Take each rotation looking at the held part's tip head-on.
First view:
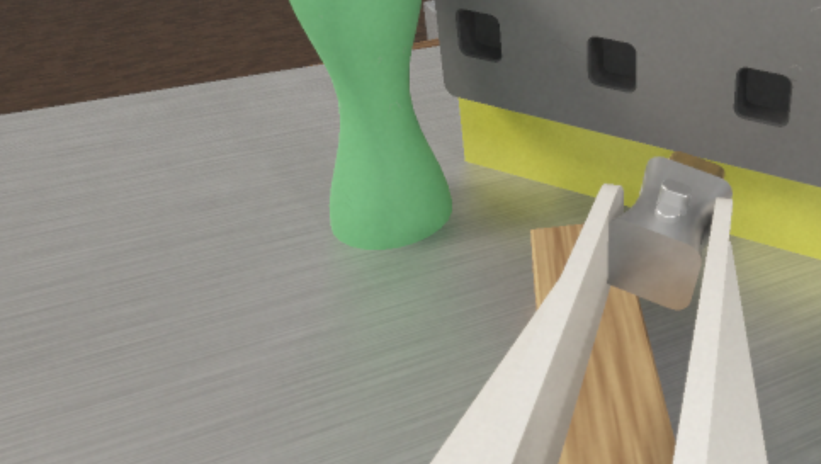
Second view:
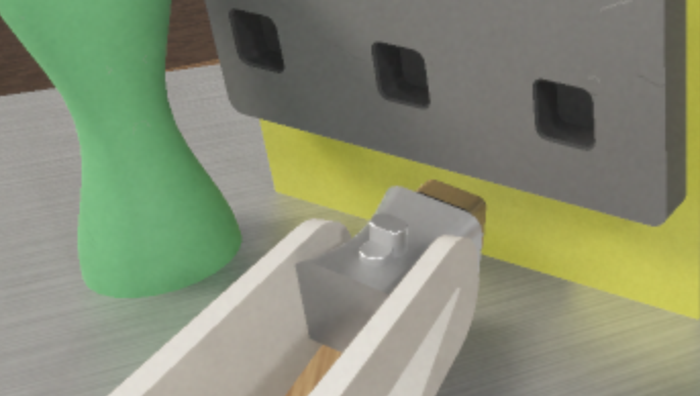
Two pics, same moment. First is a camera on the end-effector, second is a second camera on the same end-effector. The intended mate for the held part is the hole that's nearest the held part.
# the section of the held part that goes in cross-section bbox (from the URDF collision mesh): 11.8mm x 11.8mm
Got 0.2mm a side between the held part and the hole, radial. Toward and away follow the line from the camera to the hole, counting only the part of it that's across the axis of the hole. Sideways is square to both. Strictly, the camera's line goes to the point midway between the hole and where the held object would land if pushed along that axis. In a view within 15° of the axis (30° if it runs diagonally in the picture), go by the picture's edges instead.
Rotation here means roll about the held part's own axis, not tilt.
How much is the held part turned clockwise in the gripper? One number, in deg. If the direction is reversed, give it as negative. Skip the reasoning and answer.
-9
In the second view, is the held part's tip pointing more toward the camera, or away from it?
Away
